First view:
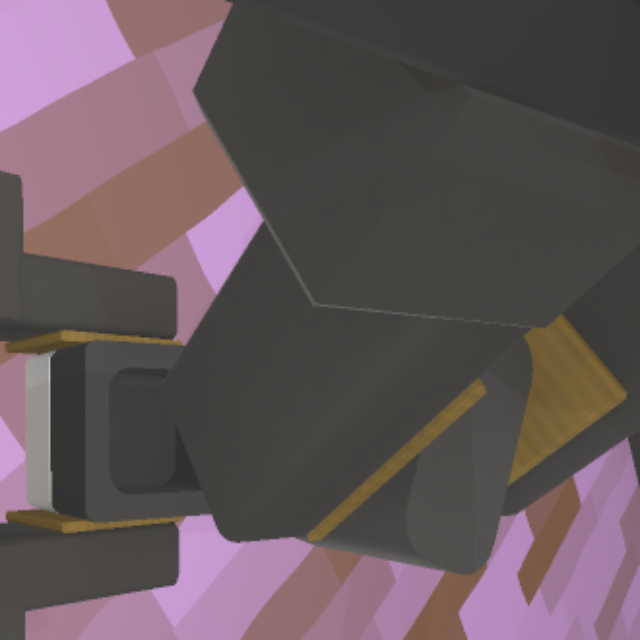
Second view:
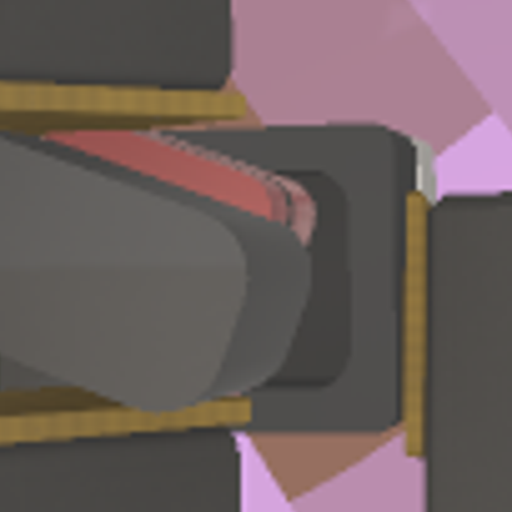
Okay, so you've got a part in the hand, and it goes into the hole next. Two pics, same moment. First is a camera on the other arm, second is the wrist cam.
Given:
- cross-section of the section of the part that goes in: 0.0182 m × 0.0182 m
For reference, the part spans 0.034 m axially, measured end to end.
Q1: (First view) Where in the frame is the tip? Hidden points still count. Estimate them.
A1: [260, 437]
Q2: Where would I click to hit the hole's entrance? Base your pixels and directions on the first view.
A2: [165, 430]
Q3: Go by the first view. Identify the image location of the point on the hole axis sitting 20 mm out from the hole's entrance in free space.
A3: [236, 430]
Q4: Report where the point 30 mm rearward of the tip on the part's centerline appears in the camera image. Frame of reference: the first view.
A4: [442, 438]
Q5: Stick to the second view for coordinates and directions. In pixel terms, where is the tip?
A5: [186, 261]
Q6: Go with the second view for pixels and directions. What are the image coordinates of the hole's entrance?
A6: [242, 281]
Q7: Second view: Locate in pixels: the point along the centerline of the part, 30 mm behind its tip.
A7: [66, 264]
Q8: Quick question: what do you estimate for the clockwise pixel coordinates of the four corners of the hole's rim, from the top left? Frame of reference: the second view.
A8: [136, 175], [348, 168], [351, 389], [140, 389]
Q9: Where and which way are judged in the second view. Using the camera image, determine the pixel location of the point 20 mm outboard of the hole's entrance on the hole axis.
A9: [185, 284]
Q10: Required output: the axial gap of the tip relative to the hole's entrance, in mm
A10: 22.8 mm
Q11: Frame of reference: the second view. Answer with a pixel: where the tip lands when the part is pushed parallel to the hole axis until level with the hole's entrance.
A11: [251, 260]
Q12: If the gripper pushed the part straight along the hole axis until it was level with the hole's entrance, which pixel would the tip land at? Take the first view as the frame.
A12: [175, 436]
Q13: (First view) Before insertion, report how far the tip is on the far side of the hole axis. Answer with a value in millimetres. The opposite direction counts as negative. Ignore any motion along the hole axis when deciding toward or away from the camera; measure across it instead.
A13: 2.0
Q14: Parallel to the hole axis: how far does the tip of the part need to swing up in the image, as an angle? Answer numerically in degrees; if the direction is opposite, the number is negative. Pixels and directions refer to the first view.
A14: 0
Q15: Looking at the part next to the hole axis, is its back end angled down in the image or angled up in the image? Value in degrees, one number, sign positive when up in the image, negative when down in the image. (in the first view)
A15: 0
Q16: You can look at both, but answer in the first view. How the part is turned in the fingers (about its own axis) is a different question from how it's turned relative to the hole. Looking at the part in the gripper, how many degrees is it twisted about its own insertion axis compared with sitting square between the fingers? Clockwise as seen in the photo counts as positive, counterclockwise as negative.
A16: 21°
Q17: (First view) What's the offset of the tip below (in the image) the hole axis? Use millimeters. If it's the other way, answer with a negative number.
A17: 0.9
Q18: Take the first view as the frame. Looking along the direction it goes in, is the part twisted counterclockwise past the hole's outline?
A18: No.
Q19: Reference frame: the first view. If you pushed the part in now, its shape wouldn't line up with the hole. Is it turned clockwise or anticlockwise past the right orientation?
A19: It's turned clockwise past it.
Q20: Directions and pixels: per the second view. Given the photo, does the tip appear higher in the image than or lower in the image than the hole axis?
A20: Higher
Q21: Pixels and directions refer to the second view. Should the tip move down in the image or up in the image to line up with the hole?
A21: Down
